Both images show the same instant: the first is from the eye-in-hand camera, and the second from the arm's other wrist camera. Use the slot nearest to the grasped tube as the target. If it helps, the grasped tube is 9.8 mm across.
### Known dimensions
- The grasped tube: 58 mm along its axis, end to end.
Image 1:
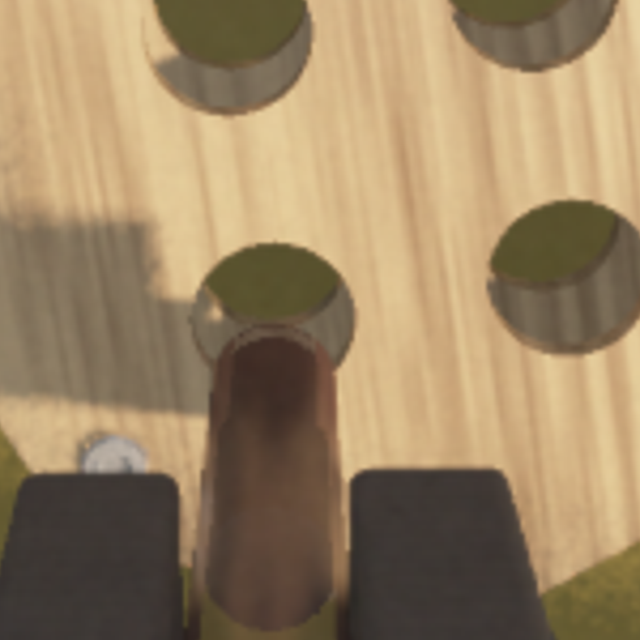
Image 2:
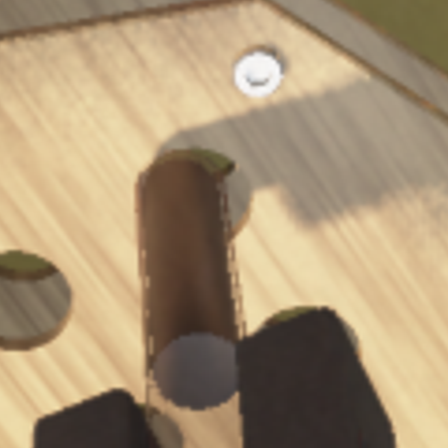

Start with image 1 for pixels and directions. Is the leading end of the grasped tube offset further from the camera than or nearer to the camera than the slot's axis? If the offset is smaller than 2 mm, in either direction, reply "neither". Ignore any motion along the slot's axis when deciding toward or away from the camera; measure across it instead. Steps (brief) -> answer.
Image 1: tip at [274, 379], slot at [273, 320]
Image 2: tip at [179, 185], slot at [193, 201]
Let g be the gap along the axis, d the offset away from image 1's camera, and s the offset to the right in image 1
s ≈ -0.1 mm
In image 1 it looks 4.5 mm out along the axis: 0.37 g + 0.93 d = 4.5
In image 2 it looks -1.8 mm out along the axis: 0.5 g - 0.8 d + 0.34 s = -1.8
Solving: g = 2.6 mm, d = 3.8 mm
Answer: further
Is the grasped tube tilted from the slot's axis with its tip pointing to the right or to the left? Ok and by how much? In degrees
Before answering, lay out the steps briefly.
Tip at [274, 379]
30 mm back along its center line: [269, 550]
If it were straight, that would be at [280, 567]
The difference has a component of 9.7 px to the left
At about 15.66 px/mm, that's 9.7 / 15.66 = 0.6 mm
Its tail end leans asin(0.6 / 30) = 1° that way, so its tip points to the right
Answer: right, 1°
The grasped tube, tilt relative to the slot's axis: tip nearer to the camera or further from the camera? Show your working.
If it were straight, the grasped tube would be seen about 23° from end-on
It's seen about 21° from end-on
Its tail end leans 23 - 21 = 2° nearer to the camera, so its tip points further from the camera
Answer: further
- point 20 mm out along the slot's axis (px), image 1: [277, 428]
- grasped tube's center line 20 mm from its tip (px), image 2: [190, 291]
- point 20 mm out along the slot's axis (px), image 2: [198, 302]
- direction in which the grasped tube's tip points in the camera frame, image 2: [-0.04, -0.36, 0.93]
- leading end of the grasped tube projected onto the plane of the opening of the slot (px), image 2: [179, 173]
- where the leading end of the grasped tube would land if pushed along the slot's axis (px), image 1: [273, 366]
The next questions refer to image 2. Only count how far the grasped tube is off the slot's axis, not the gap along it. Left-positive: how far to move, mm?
-1.4 mm
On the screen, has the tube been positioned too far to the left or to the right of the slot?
It has been positioned too far to the left.
